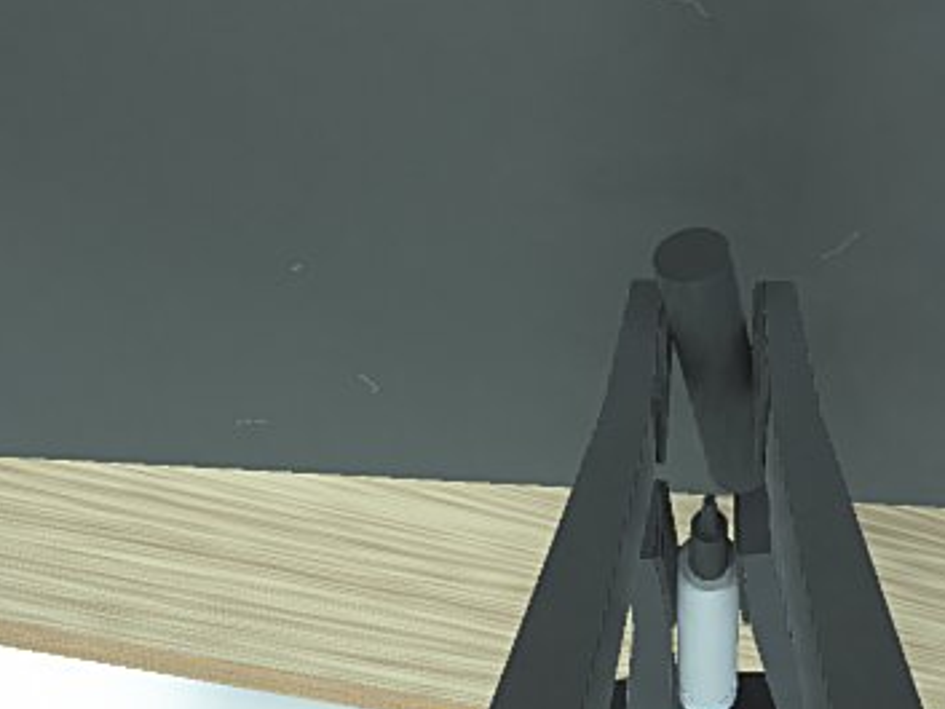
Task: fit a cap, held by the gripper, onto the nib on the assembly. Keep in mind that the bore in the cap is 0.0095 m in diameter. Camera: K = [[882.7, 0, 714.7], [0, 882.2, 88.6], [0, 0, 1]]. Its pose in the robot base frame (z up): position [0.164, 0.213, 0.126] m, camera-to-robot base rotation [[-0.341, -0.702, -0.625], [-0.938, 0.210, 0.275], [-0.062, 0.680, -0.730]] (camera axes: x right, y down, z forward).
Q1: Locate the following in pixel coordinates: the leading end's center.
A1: (741, 463)
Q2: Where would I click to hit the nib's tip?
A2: (709, 499)
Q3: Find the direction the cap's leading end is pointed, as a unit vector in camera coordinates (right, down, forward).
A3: [0.16, 0.84, 0.52]
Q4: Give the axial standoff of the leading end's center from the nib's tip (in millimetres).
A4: 5.1
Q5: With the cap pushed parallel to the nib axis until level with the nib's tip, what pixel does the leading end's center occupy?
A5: (740, 480)
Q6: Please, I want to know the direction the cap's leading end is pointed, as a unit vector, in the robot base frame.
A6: [-0.97, 0.17, 0.18]
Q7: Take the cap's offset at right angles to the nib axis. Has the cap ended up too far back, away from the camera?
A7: Yes
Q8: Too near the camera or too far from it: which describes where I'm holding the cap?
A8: Too far from it.
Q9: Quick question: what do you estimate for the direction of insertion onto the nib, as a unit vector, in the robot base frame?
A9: [-0.92, 0.33, 0.19]
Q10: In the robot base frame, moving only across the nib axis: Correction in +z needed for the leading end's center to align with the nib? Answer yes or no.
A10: yes
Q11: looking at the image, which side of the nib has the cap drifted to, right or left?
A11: right
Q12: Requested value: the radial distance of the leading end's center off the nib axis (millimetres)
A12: 7.0
